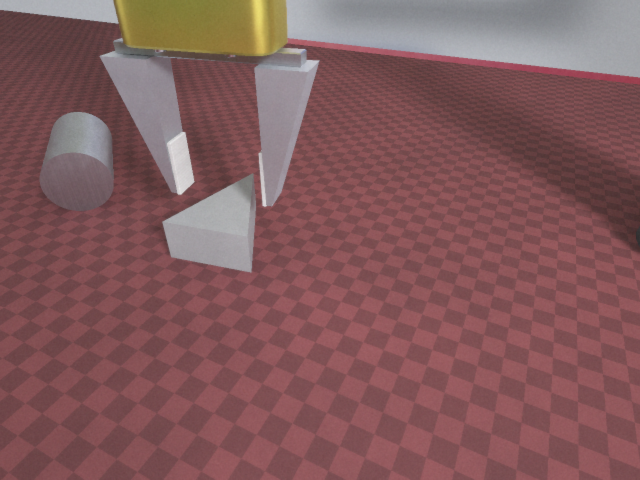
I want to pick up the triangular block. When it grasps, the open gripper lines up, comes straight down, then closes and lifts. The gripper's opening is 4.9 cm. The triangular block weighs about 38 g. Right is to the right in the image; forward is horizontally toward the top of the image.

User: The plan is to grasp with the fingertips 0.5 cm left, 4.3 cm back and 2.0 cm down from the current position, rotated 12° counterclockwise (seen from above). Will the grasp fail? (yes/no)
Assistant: yes
